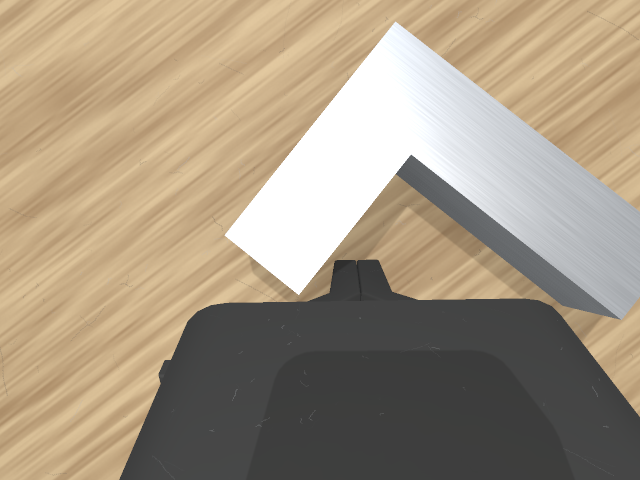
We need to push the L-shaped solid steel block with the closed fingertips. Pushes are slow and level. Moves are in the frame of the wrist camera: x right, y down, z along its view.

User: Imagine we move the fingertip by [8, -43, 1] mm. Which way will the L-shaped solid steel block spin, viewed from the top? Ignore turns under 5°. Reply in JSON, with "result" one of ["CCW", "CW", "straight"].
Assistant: {"result": "CW"}
